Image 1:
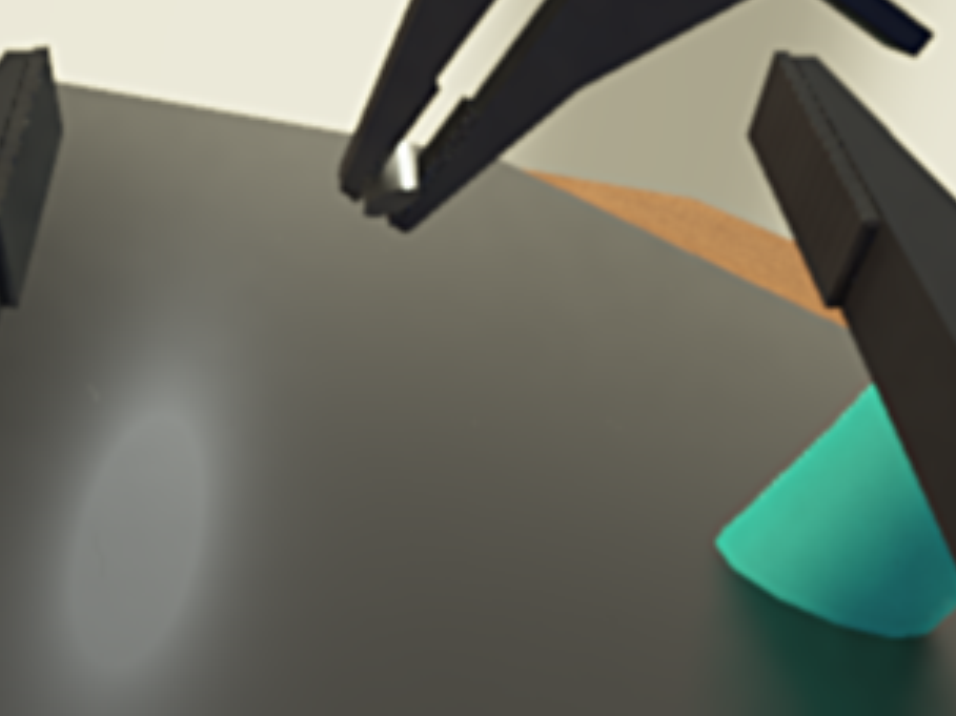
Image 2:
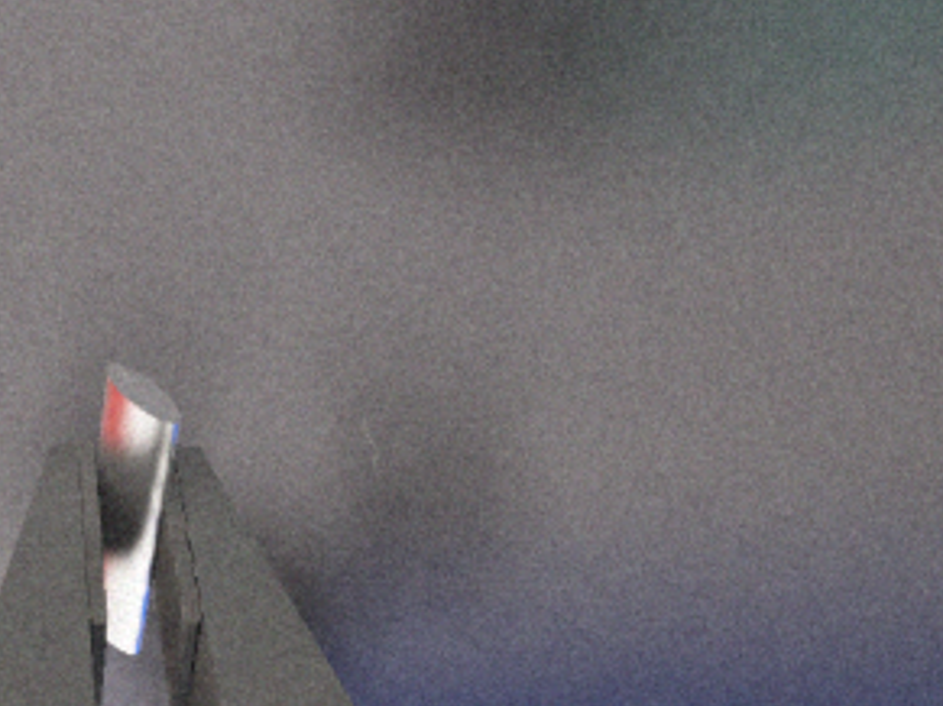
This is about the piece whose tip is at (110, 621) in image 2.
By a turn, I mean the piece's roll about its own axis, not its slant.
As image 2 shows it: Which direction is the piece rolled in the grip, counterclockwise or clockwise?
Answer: Counterclockwise
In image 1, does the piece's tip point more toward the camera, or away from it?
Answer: Toward
